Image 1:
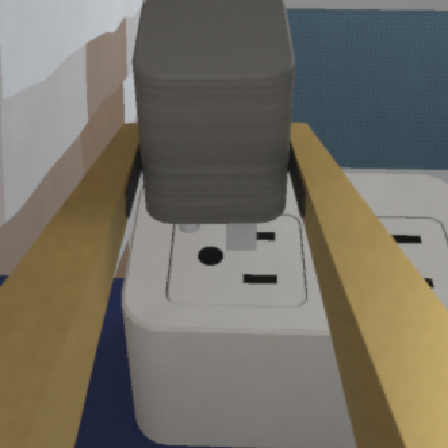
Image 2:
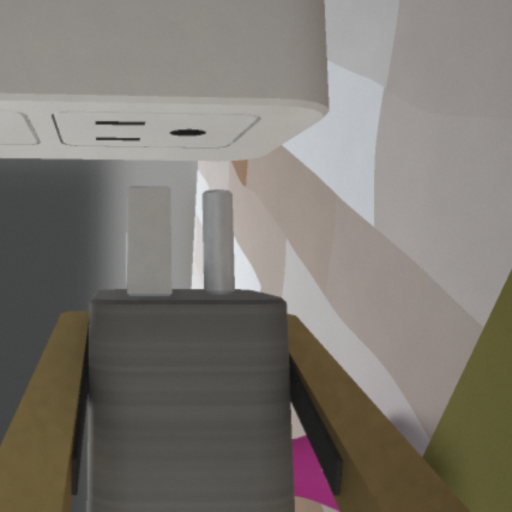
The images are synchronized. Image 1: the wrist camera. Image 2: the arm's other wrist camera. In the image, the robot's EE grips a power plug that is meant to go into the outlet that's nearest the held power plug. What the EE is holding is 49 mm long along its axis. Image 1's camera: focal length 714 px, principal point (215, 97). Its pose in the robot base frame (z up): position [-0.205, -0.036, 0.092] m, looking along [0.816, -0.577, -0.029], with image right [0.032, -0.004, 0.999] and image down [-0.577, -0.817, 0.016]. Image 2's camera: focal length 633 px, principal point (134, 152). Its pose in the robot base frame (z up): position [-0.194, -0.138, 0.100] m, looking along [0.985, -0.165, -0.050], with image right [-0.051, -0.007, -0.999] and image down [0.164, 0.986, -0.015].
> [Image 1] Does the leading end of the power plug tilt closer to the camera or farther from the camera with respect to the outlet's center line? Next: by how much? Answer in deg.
0°
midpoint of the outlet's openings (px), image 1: (236, 256)
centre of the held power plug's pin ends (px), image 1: (216, 226)
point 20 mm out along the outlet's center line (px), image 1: (238, 190)
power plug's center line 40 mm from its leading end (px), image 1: (214, 72)
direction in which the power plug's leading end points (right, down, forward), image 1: [0.01, 0.82, 0.58]
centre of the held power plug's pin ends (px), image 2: (179, 190)
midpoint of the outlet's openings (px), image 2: (151, 132)
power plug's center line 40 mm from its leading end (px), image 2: (183, 462)
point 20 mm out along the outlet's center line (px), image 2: (150, 259)
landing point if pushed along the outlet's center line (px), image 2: (179, 132)
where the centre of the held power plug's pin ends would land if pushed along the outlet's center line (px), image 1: (216, 256)
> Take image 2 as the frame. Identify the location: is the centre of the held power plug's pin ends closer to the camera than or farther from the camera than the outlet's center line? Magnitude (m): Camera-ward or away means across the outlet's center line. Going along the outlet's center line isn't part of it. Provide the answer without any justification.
0.000 m
